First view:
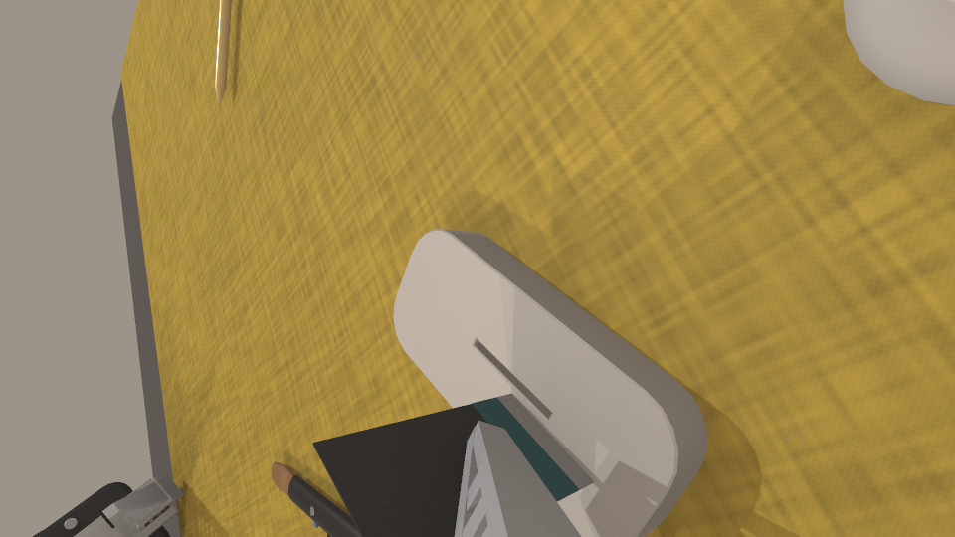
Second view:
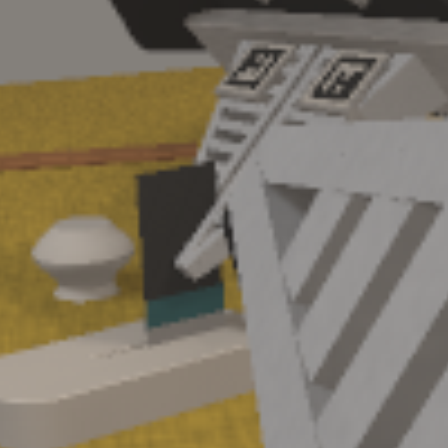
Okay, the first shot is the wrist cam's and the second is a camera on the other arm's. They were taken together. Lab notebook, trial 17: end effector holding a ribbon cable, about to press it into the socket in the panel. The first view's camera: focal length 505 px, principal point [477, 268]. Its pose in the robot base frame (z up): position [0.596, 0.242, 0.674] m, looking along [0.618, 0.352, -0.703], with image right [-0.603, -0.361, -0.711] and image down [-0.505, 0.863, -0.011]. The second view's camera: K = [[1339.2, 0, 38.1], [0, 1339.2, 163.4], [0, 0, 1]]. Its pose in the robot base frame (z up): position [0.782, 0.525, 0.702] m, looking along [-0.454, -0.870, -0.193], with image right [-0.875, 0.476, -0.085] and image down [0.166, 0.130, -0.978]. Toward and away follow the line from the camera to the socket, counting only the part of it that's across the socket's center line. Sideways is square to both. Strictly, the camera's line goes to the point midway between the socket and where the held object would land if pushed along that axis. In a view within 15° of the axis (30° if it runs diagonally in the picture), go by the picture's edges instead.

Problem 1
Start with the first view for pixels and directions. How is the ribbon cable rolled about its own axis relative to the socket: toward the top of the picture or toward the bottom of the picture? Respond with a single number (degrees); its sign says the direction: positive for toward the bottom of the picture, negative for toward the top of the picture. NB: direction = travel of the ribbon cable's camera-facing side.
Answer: 2
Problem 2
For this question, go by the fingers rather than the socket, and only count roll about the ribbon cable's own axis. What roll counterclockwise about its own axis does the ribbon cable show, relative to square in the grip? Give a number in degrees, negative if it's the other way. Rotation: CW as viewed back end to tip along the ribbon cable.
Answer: 0
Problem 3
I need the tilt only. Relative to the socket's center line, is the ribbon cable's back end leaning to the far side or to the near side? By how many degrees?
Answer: 0 degrees
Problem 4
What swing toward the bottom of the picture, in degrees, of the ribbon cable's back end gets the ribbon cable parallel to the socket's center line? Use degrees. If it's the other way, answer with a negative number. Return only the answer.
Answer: 0
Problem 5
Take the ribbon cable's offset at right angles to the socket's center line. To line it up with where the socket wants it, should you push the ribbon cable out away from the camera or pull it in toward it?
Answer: Push out
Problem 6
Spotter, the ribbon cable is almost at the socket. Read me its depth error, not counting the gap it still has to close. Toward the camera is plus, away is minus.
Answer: +5.4 mm
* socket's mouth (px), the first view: [509, 376]
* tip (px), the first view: [549, 435]
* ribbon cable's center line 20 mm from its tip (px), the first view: [461, 467]
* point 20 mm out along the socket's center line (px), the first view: [421, 394]
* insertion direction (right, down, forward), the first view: [0.71, 0.01, 0.70]
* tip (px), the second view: [187, 336]
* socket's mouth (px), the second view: [134, 346]
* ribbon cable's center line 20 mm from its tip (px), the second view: [181, 248]
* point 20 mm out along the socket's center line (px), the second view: [127, 257]
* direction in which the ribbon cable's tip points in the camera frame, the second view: [0.08, 0.98, 0.19]
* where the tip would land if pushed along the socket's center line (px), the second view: [187, 337]
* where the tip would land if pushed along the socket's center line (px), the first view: [549, 434]
